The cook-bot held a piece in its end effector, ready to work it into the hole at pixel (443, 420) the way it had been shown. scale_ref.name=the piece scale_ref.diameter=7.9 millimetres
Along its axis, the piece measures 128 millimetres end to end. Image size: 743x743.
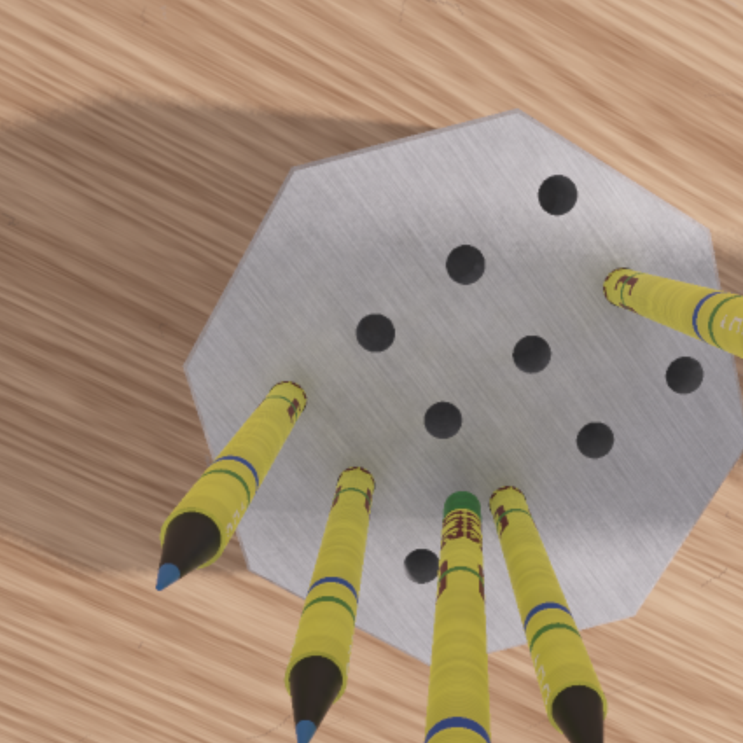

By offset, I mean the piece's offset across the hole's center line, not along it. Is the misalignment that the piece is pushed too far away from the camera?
Yes
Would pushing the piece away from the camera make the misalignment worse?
Yes
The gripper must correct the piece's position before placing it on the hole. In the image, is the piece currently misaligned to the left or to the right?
To the right
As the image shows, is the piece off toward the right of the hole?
Yes
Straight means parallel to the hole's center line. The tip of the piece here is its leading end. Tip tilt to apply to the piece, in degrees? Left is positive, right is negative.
+3.5°
